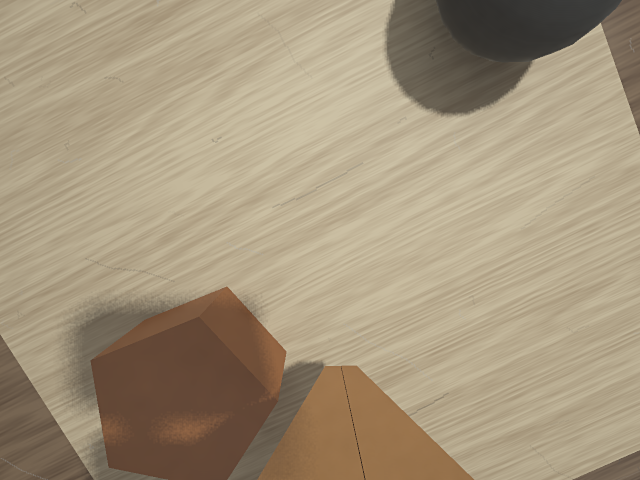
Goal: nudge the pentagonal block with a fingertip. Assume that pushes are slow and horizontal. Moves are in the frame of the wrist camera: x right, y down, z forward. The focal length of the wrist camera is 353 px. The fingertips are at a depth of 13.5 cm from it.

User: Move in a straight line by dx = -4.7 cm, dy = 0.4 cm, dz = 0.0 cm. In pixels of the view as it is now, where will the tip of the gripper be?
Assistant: (216, 393)

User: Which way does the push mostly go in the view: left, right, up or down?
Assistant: left

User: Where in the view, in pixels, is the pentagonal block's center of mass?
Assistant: (197, 379)

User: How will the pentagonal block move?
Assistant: It slides along with almost no turn.
